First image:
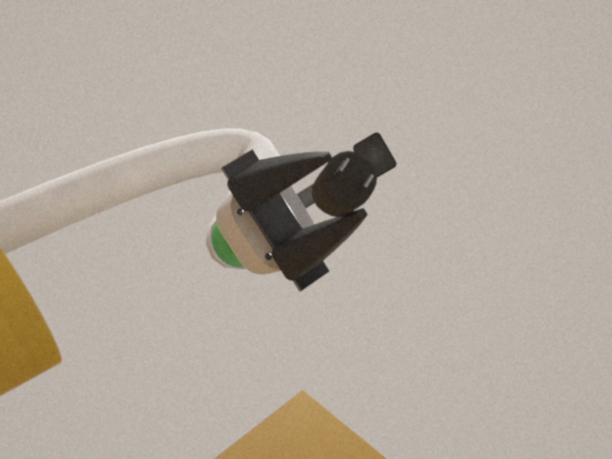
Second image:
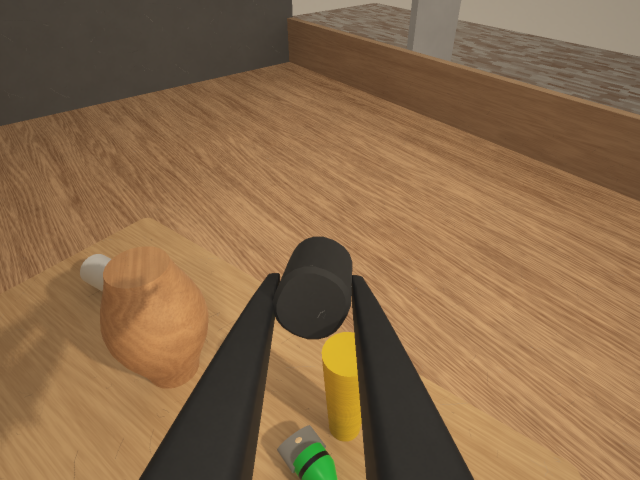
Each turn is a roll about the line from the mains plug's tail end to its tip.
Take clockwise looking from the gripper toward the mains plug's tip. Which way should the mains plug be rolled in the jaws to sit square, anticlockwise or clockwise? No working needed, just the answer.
anticlockwise
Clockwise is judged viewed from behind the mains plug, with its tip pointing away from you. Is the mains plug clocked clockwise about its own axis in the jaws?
yes
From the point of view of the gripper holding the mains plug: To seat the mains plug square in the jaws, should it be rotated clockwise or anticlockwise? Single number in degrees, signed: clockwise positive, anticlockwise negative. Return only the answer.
-24
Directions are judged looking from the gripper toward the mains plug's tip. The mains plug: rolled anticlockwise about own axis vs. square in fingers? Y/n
no
